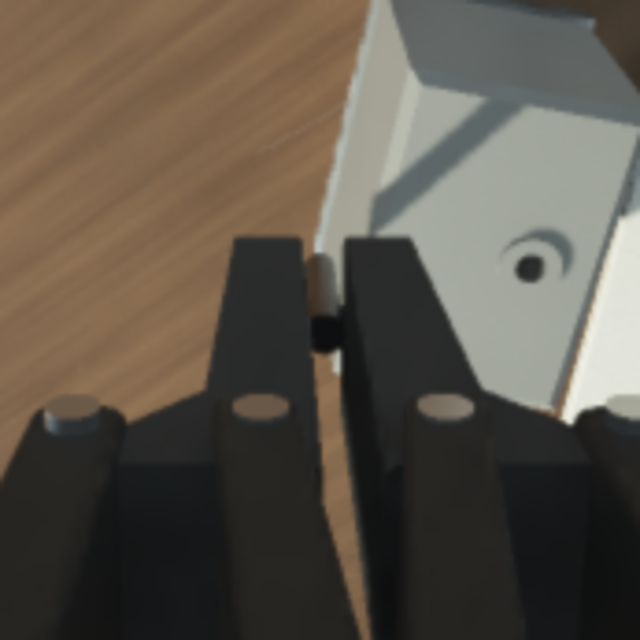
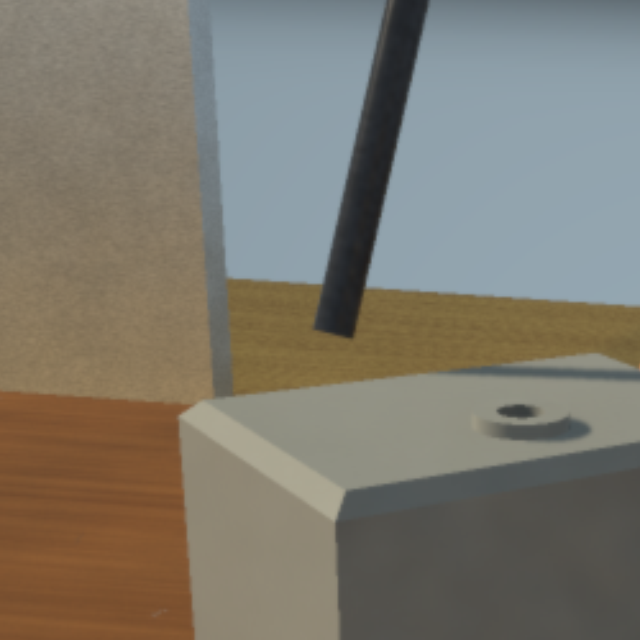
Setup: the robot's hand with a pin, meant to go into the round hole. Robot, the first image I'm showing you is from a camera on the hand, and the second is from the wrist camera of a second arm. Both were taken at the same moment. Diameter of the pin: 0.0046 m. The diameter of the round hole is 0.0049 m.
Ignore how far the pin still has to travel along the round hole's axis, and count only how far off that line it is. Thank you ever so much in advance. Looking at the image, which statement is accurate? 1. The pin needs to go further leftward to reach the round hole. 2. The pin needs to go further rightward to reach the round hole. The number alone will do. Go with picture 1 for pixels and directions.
2
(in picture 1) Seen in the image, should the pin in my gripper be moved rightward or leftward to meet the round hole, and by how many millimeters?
Rightward, 31.0 mm
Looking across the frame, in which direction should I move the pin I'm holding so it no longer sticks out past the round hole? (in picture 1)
To the right.
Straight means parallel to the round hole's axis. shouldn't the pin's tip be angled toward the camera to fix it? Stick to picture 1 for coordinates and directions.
yes
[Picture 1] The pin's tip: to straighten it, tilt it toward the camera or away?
Toward, by 19°.
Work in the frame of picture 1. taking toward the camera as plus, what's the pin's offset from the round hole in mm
+9.5 mm
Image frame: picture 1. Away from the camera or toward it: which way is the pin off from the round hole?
toward
